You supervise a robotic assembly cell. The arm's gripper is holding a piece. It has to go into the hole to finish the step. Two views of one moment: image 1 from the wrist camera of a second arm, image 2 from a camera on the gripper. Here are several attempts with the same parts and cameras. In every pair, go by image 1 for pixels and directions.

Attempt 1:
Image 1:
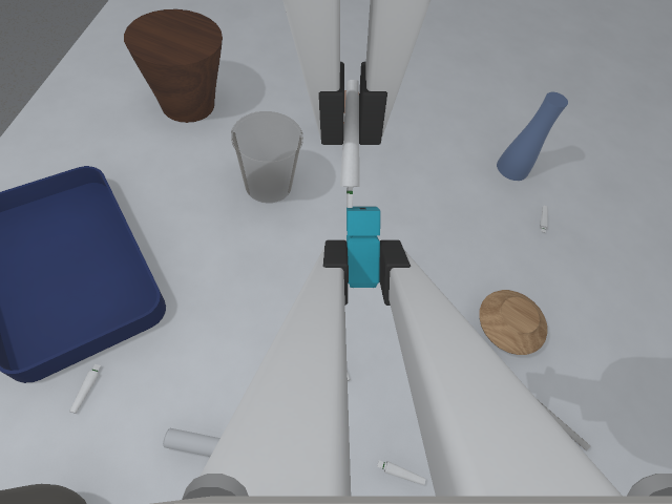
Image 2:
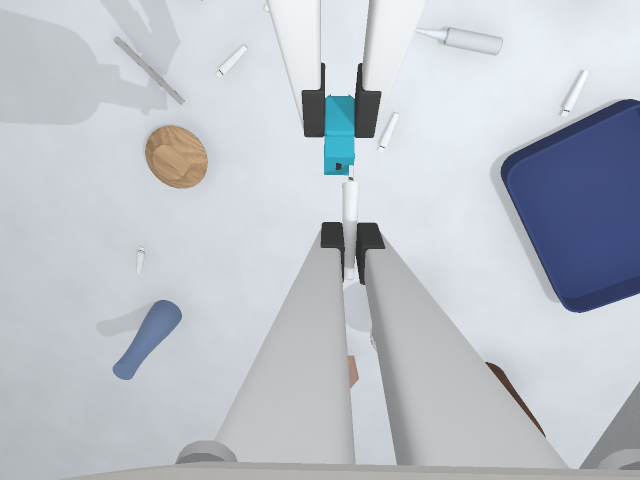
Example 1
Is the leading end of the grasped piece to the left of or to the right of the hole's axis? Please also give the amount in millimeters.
left, 4 mm
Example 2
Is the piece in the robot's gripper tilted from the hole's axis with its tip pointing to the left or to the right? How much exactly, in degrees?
left, 1.3°
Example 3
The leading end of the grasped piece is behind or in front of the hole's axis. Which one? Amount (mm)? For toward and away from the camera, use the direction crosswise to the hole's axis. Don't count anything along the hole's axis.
0 mm

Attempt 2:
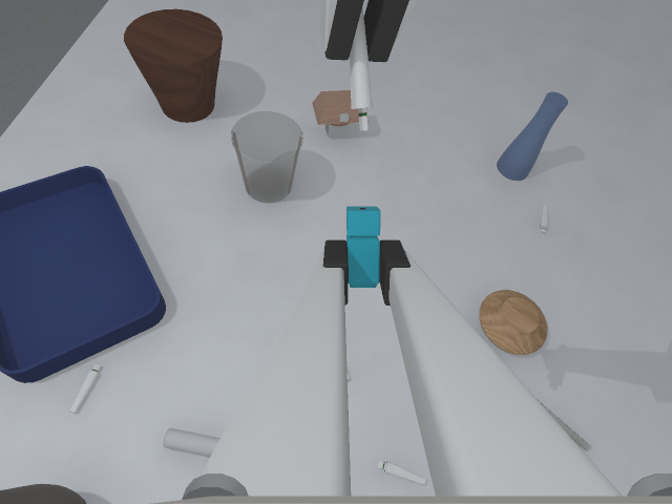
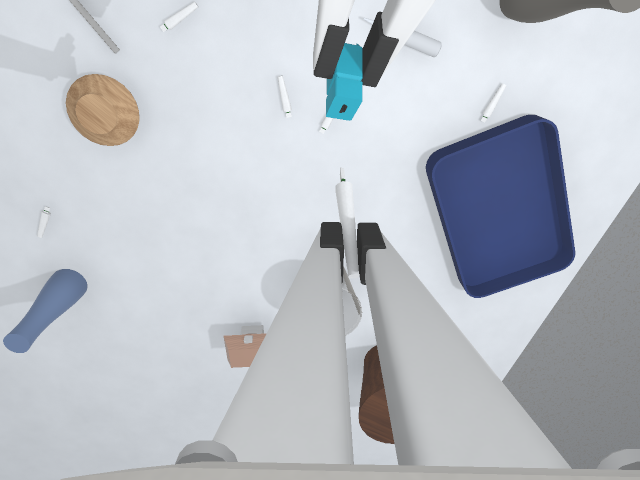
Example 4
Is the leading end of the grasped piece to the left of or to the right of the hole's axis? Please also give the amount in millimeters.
0 mm
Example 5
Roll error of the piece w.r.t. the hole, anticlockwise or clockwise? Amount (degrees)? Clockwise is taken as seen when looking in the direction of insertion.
anticlockwise, 14.3°
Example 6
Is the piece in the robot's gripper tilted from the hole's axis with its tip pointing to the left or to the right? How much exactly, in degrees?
right, 4.6°
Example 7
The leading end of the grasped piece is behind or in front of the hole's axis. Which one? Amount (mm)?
behind, 1 mm

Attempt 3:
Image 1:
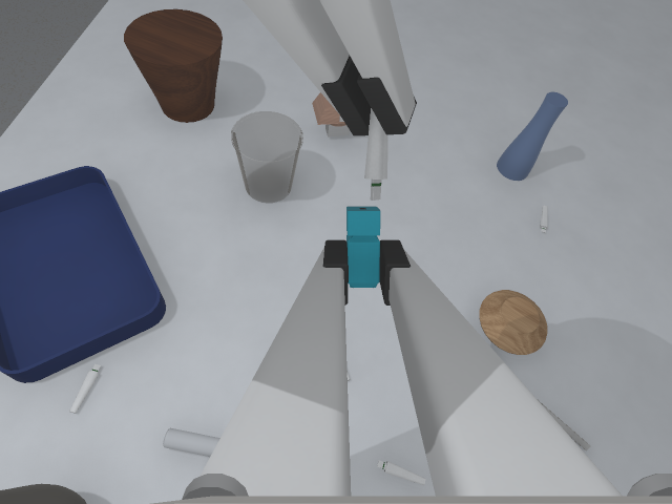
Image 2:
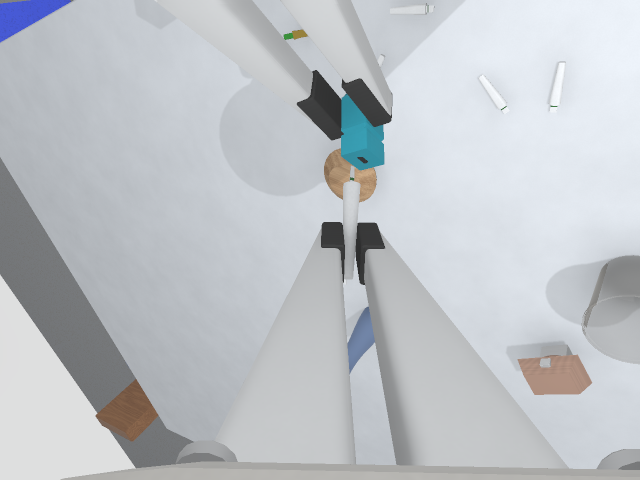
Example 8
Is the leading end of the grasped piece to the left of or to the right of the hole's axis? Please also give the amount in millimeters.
right, 4 mm
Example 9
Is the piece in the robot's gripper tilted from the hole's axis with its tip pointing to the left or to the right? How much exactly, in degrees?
left, 2.1°
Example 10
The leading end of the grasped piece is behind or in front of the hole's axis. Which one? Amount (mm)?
in front, 1 mm

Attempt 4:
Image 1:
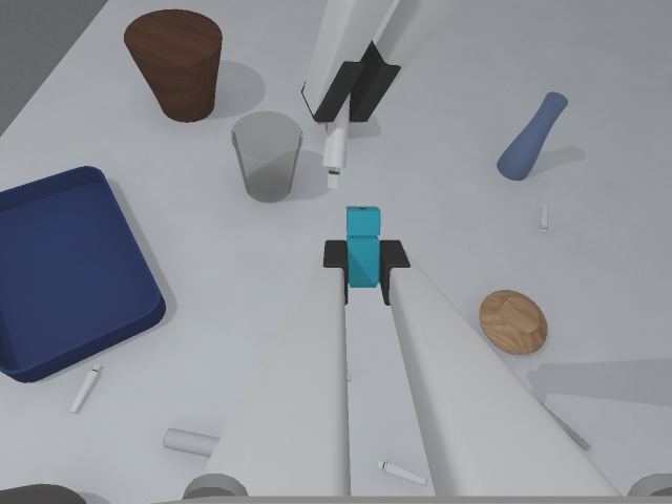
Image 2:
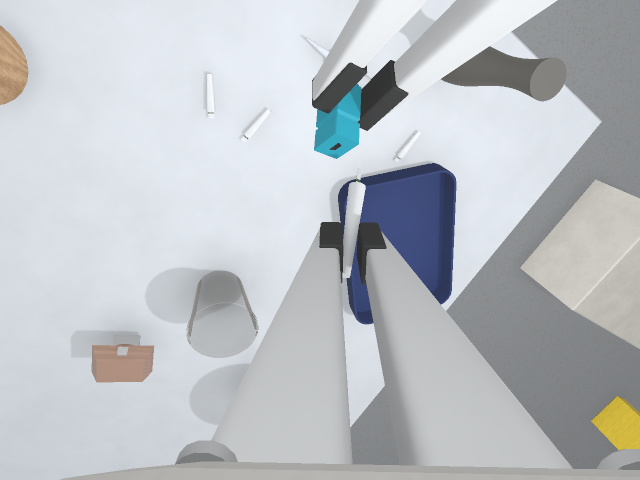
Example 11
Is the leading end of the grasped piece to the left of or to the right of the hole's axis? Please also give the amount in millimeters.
left, 10 mm
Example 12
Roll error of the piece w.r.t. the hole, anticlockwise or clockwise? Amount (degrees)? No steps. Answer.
anticlockwise, 33.0°
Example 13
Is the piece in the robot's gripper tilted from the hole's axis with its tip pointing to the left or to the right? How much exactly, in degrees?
left, 6.0°
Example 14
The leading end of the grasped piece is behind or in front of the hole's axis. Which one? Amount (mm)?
in front, 1 mm

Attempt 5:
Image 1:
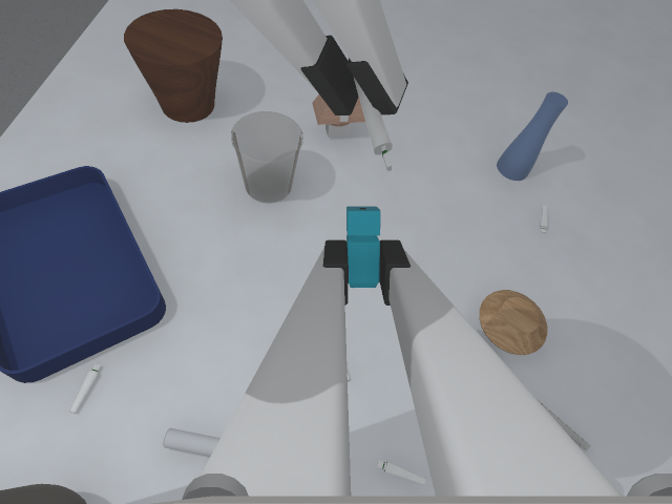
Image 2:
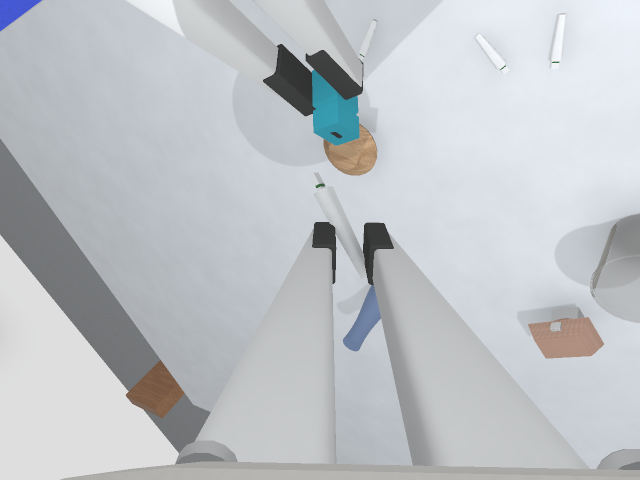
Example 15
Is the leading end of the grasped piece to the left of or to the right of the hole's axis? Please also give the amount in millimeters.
right, 8 mm
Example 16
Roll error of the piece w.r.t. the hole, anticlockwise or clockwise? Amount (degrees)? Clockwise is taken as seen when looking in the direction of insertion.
clockwise, 4.4°
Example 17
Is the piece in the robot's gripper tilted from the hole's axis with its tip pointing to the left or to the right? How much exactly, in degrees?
right, 17.7°
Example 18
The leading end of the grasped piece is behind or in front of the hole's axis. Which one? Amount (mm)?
in front, 2 mm

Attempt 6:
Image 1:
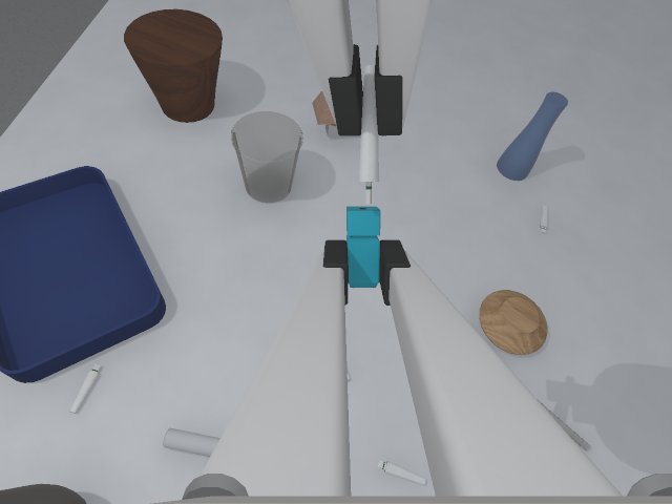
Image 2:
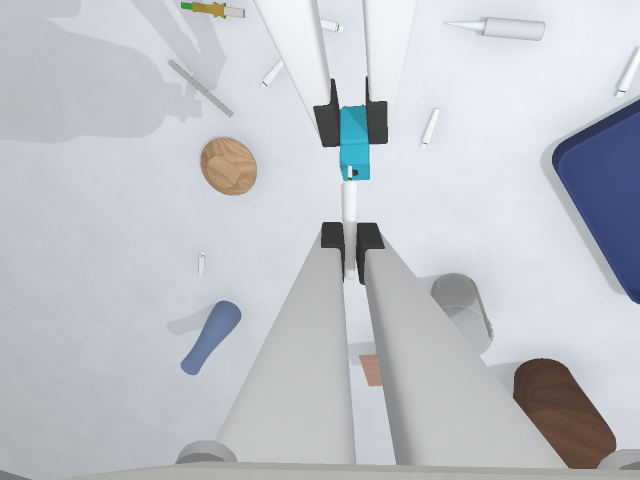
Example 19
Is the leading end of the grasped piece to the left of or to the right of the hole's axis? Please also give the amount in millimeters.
right, 2 mm
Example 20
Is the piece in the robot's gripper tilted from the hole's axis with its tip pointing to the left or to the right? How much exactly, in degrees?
left, 0.2°
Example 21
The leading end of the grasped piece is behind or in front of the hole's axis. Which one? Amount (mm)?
in front, 9 mm
